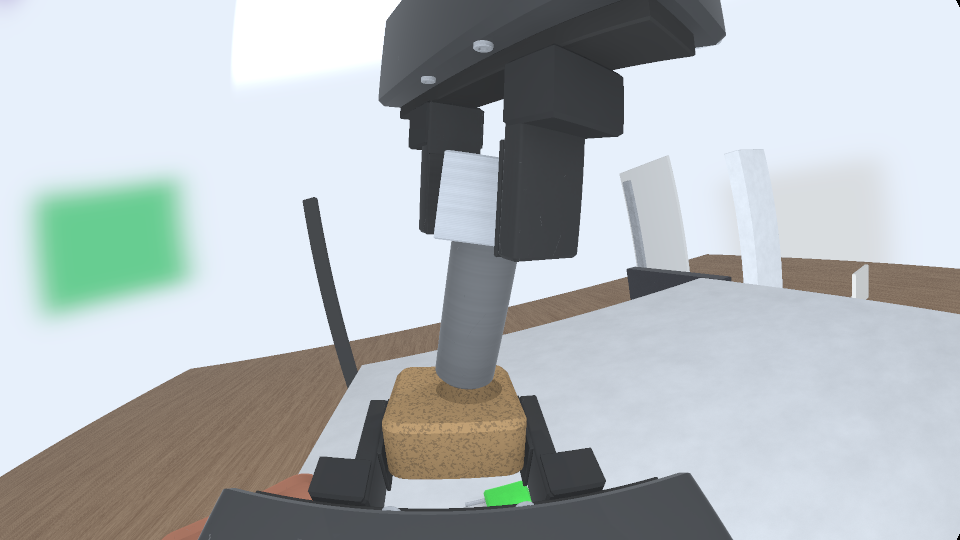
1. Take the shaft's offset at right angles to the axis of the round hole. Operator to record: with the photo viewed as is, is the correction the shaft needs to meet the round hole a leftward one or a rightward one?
Rightward

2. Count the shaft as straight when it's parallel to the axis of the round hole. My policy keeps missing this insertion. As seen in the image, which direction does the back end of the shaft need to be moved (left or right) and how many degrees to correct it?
Left, 9 degrees

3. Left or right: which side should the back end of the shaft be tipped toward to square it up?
Left

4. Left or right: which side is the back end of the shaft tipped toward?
Right

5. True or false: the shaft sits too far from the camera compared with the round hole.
True

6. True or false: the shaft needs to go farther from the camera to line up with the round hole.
False

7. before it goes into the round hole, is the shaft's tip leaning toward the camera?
no

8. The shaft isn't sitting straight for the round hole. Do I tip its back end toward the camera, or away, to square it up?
Away
